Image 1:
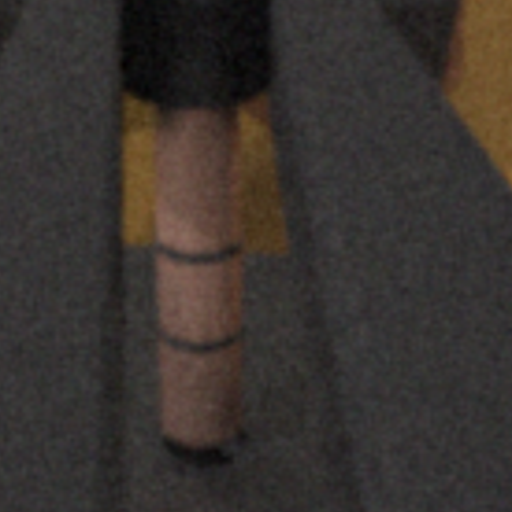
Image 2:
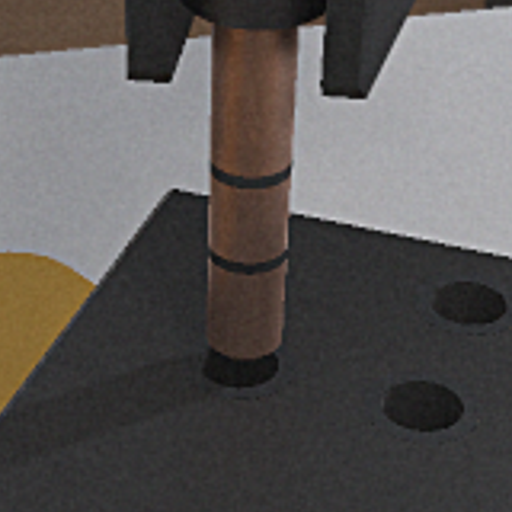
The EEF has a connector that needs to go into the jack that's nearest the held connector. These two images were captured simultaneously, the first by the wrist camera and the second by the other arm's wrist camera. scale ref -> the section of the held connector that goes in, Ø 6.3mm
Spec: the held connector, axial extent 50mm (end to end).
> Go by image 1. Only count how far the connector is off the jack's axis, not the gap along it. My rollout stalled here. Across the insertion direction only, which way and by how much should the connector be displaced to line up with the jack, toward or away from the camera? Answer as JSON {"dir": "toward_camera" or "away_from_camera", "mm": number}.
{"dir": "away_from_camera", "mm": 0.8}
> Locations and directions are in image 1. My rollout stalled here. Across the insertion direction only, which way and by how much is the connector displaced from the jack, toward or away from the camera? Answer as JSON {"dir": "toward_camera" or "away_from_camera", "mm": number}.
{"dir": "toward_camera", "mm": 0.8}
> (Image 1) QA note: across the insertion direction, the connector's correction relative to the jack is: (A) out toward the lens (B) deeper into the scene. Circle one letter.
B
